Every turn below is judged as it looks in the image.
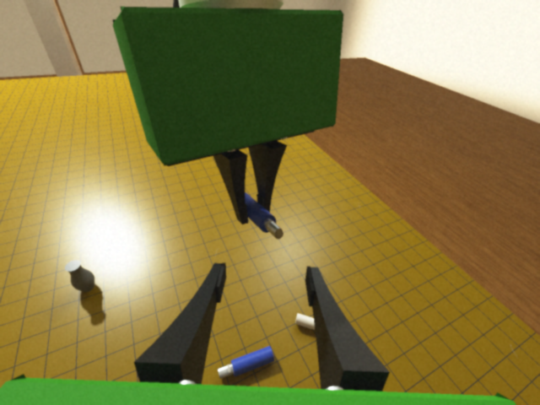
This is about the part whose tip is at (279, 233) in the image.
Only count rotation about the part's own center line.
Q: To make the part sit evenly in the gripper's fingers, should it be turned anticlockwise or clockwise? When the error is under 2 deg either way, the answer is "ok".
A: Clockwise
